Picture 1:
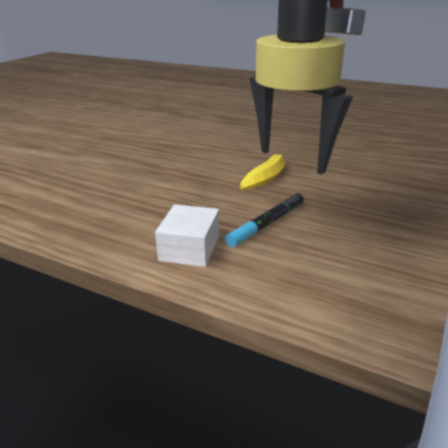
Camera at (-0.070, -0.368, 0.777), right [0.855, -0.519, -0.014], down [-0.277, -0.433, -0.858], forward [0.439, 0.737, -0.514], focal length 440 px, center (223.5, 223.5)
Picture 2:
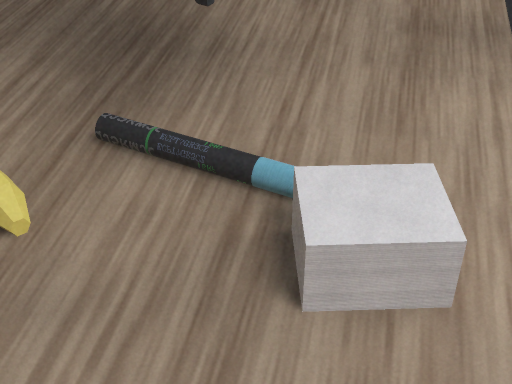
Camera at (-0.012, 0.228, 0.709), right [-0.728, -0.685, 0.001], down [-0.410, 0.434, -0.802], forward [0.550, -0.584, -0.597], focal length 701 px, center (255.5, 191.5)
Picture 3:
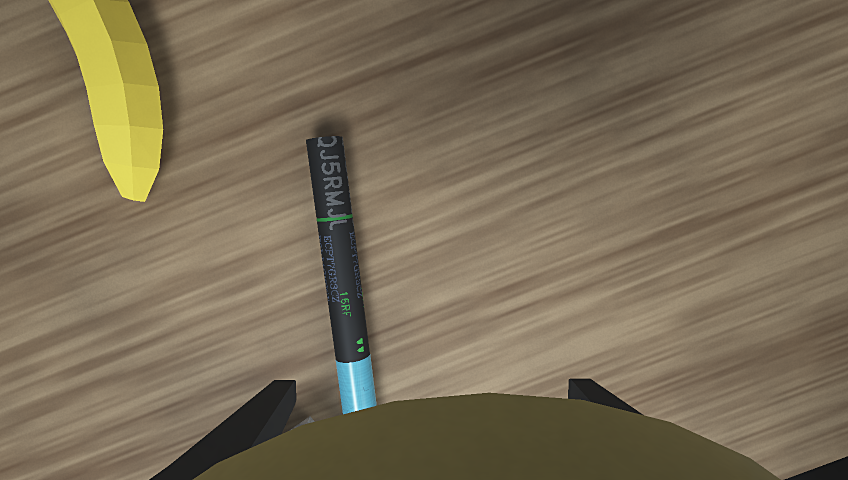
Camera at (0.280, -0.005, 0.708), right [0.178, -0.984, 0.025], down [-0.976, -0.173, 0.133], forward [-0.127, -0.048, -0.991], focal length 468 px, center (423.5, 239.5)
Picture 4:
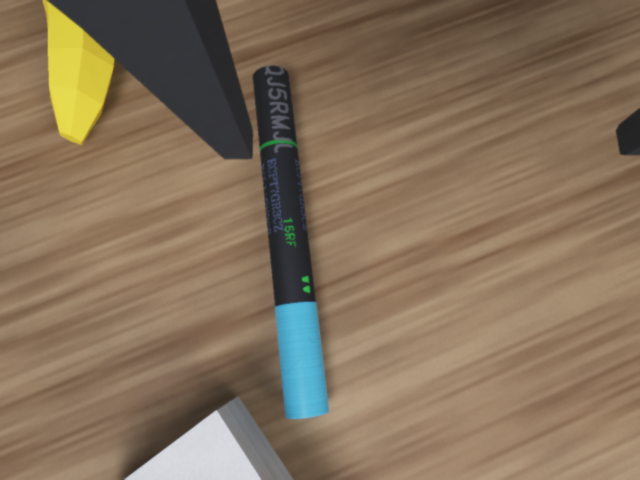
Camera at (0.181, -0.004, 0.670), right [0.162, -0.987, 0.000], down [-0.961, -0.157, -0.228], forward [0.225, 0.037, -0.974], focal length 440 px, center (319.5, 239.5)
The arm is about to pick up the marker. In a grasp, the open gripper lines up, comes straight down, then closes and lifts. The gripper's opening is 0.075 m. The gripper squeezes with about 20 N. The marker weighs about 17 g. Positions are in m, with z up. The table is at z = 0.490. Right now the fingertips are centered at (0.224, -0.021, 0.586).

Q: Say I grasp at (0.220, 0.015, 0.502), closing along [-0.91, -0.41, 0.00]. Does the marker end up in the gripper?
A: No.
